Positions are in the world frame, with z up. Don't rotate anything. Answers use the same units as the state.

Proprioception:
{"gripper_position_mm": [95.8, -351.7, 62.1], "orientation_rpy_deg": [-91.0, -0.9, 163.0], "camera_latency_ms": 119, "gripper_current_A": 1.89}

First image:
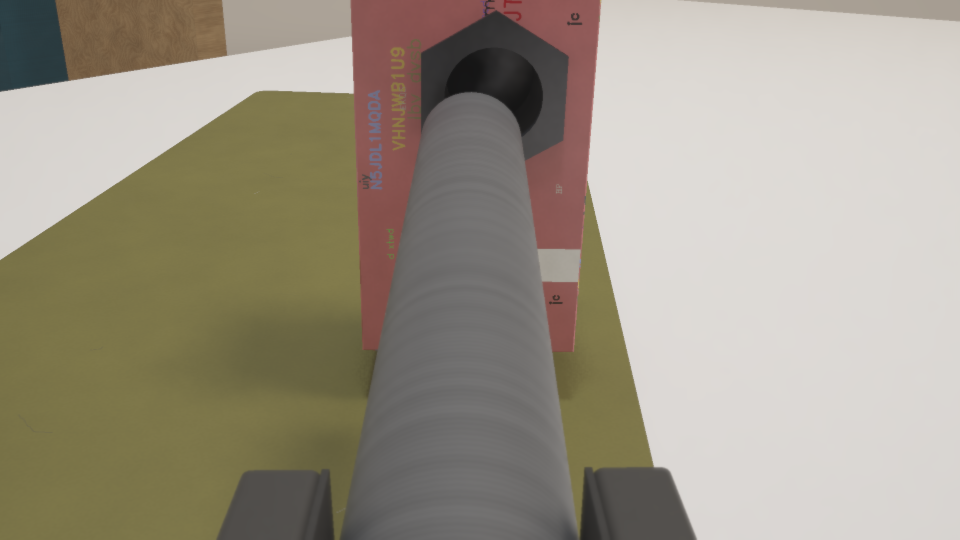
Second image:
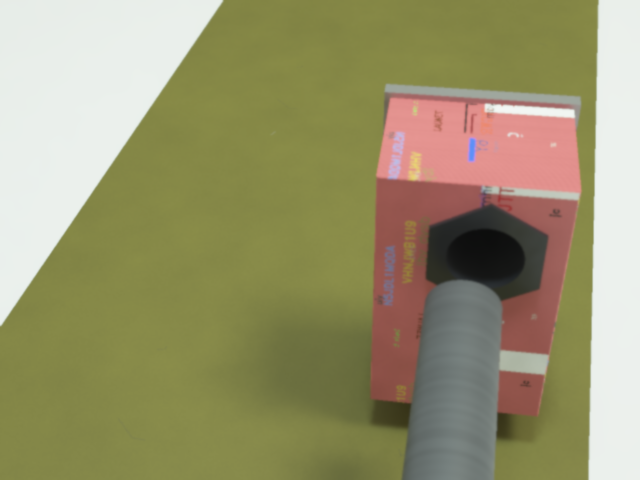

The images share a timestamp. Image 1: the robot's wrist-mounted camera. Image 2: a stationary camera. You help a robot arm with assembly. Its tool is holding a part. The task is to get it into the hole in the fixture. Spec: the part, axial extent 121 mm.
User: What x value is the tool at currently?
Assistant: 95.8
